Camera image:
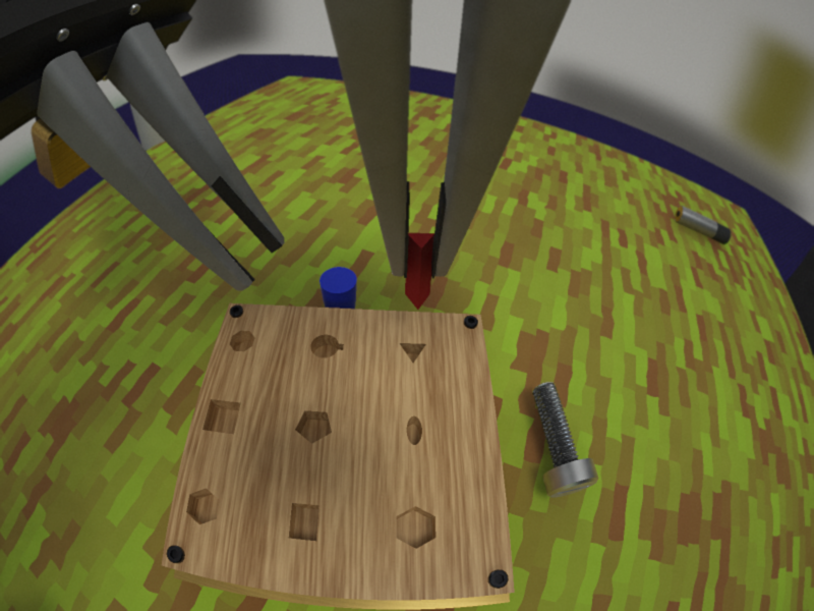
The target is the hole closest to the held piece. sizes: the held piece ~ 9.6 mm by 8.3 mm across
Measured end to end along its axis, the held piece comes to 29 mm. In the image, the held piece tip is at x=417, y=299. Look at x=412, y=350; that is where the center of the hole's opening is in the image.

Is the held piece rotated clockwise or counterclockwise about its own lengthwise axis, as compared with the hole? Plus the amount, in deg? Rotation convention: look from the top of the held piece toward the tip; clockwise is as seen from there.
0°
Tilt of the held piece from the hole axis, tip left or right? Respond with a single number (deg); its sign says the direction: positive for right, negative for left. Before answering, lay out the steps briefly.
Tip at x=417, y=299
20 mm back along its center line: x=419, y=258
If it were straight, that would be at x=423, y=259
The difference has a component of 3.5 px left
At about 2.94 px/mm, that's 3.5 / 2.94 = 1.2 mm
Its top leans asin(1.2 / 20) = 3° that way, so its tip points right
=> 3
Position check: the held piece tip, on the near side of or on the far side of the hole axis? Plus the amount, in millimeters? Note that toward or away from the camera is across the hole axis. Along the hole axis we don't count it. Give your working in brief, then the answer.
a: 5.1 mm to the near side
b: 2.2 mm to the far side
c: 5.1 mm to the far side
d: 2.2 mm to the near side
Tip at x=417, y=299, hole at x=412, y=350
Gap along the axis ≈ 25.8 mm
Pushed straight in, it lands at x=411, y=340
Its miss has a component of 9.8 px to the far side
Scale that way ≈ 1.91 px/mm
Offset = 9.8 / 1.91 = 5.1 mm
=> c
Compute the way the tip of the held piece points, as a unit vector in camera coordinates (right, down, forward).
[-0.02, 0.68, 0.73]
